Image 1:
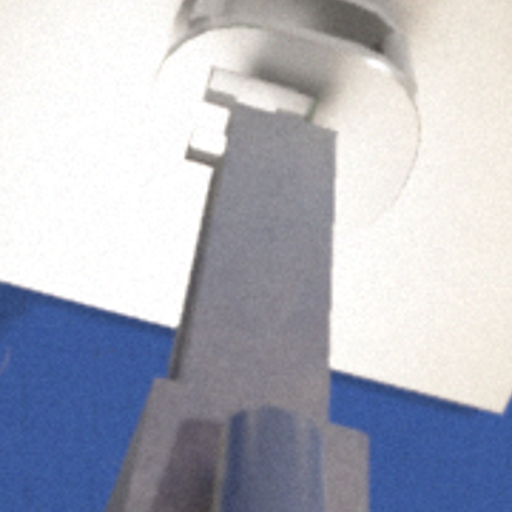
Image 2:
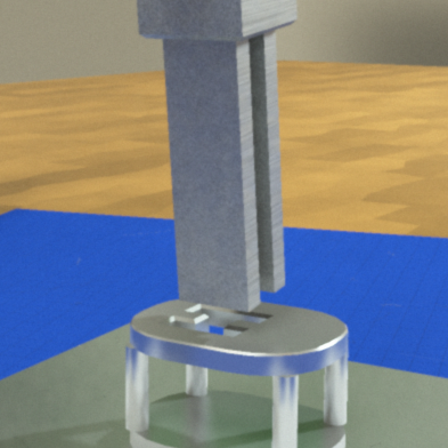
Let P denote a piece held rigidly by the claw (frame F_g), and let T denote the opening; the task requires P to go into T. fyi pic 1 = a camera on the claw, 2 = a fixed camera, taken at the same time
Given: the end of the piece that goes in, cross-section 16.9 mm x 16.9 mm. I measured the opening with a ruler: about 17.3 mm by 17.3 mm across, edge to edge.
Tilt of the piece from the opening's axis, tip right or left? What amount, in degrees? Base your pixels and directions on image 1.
1 deg right
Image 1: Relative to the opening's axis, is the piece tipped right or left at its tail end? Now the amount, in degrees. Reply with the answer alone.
1 deg left
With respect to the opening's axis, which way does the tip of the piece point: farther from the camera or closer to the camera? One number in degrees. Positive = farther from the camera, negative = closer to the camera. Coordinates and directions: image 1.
-7
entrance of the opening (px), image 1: [250, 129]
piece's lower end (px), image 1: [271, 156]
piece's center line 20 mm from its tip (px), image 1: [260, 241]
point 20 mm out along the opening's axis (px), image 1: [241, 194]
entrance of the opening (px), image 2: [216, 319]
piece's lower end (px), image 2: [232, 292]
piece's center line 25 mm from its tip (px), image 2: [227, 181]
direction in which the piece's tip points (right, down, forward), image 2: [0.06, 0.97, 0.25]
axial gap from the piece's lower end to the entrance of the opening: 6.6 mm
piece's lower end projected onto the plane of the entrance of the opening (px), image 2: [232, 322]
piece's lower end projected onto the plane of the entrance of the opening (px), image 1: [273, 136]
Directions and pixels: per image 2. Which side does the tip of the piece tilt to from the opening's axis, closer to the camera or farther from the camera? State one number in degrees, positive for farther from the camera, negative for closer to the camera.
6
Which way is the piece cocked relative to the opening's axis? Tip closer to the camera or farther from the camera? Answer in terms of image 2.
farther
